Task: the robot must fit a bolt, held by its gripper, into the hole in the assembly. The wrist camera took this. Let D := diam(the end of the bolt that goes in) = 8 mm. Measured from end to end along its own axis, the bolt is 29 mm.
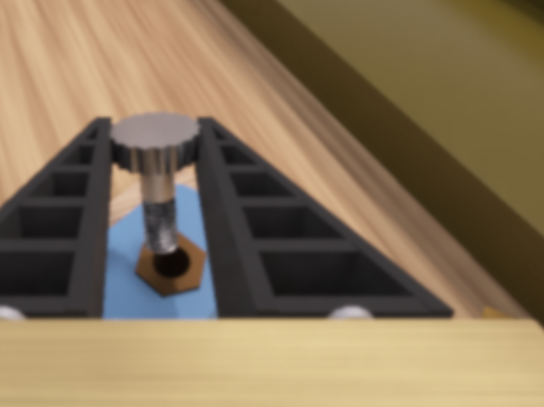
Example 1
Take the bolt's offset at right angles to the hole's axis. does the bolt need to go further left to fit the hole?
no

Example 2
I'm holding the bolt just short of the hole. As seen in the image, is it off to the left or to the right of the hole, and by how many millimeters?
To the left, 2.6 mm

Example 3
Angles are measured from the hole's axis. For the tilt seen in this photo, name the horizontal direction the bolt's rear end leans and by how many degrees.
Left, 6°

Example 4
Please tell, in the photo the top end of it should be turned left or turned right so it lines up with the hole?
right

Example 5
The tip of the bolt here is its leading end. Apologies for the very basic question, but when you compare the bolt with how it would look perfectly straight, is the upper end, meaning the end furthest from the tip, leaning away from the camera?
Yes

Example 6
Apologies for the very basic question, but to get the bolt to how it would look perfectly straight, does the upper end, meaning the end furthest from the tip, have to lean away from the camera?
No

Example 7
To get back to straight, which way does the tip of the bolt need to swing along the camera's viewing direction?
Away from the camera
